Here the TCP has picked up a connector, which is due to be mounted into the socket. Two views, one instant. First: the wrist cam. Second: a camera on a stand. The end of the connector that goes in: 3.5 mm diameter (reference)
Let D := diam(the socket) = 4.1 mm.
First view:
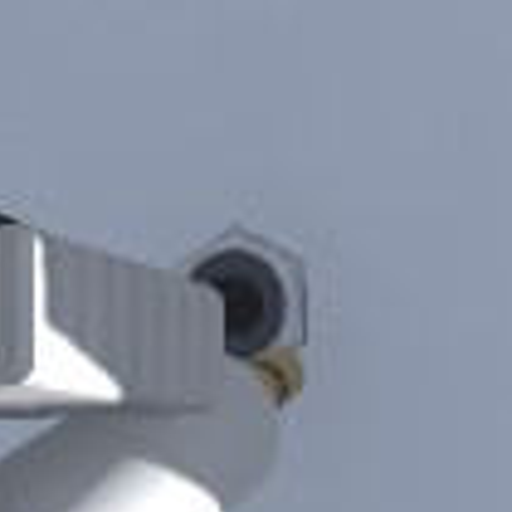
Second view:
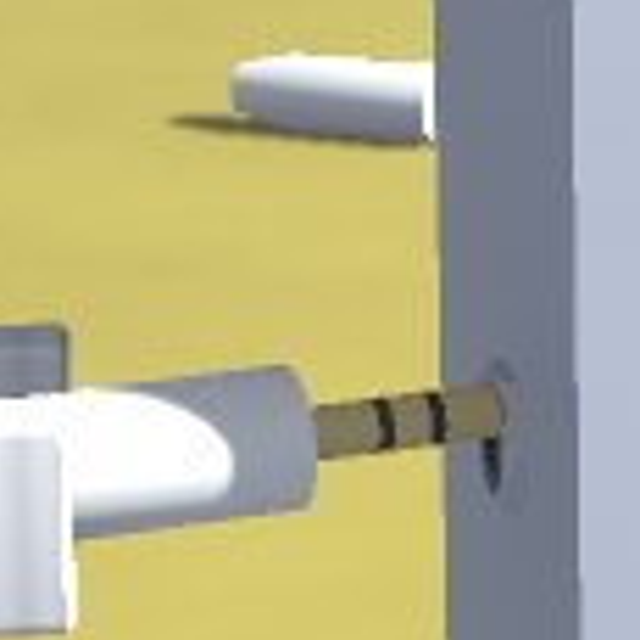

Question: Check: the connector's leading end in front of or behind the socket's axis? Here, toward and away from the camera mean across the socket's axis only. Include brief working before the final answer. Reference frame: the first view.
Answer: The first view: leading end at [280, 372], socket at [233, 305]
The second view: leading end at [498, 409], socket at [490, 437]
Let g be the gap along the axis, d the offset away from the first view's camera, and s the offset downward in the first view
s ≈ 4.5 mm
In the first view it looks -2.9 mm out along the axis: 0.34 g + 0.94 d - 0.05 s = -2.9
In the second view it looks -0.6 mm out along the axis: 0.98 g + 0.04 d - 0.17 s = -0.6
Solving: g = 0.3 mm, d = -3.0 mm
Answer: In front
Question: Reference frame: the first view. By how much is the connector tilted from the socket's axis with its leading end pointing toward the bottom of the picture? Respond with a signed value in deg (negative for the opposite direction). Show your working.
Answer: Leading end at [280, 372]
20 mm back along its center line: [166, 456]
If it were straight, that would be at [162, 390]
The difference has a component of 66.1 px toward the bottom of the picture
At about 18.4 px/mm, that's 66.1 / 18.4 = 3.6 mm
Its rear end leans asin(3.6 / 20) = 10° that way, so its leading end points toward the top of the picture
Answer: -10
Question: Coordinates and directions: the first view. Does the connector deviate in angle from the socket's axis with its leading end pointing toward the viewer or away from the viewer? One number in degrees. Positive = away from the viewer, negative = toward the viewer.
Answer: -1
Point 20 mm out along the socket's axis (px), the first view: [108, 311]
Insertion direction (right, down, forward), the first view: [0.42, -0.11, 0.90]
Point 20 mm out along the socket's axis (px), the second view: [186, 460]
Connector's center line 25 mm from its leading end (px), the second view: [126, 459]
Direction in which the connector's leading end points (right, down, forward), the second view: [0.95, -0.13, 0.30]
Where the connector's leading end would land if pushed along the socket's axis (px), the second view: [503, 408]
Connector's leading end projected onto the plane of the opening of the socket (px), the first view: [282, 372]
